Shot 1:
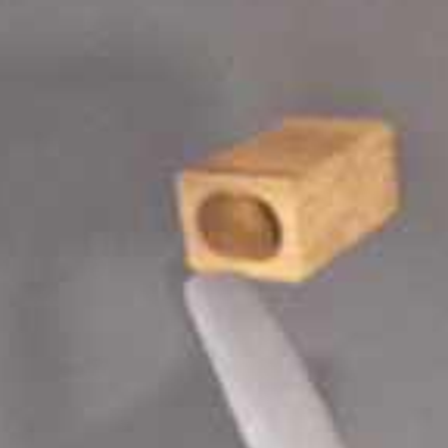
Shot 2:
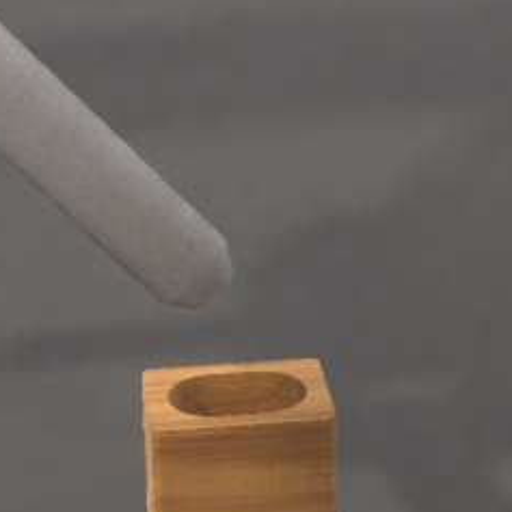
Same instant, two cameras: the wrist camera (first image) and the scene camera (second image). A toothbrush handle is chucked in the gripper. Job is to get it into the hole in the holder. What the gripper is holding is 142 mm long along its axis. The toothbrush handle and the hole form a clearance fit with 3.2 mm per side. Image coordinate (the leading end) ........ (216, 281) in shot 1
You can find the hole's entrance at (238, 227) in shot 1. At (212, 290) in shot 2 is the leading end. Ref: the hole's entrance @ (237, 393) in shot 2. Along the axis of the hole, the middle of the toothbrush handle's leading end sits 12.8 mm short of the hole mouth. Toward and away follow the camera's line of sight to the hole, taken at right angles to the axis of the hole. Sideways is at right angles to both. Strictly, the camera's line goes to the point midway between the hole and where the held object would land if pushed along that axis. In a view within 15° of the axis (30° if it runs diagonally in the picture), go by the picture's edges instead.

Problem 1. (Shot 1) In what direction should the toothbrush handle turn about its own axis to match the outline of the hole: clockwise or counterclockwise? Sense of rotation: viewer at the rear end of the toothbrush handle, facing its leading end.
Counterclockwise
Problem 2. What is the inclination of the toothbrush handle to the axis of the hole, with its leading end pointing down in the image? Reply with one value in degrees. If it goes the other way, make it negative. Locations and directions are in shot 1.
-21.1
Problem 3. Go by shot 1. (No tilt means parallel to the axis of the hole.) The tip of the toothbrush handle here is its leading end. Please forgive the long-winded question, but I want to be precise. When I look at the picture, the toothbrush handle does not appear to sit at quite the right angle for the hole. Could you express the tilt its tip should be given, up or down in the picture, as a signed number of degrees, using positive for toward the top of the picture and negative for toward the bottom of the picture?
-21.1°
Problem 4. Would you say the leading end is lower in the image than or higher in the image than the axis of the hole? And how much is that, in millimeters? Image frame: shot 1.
Lower, 5.8 mm
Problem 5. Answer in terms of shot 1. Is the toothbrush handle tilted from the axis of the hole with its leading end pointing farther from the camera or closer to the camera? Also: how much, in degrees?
Farther, 36.9°
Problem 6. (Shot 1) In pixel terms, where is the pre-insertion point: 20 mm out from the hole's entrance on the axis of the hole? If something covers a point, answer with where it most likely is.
(177, 265)
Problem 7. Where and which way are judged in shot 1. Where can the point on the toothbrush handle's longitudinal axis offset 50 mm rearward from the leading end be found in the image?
(276, 403)
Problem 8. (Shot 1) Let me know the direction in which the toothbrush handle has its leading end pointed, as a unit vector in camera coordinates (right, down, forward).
[-0.31, -0.47, 0.82]
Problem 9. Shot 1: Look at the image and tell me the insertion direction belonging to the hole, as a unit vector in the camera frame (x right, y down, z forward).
[0.40, -0.47, 0.78]
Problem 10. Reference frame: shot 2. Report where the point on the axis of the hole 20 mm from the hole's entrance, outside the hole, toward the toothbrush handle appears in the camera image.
(233, 255)
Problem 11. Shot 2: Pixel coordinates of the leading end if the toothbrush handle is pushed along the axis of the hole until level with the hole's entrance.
(215, 377)
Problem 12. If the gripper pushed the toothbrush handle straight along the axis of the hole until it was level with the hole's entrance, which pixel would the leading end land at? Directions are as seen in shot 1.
(254, 256)
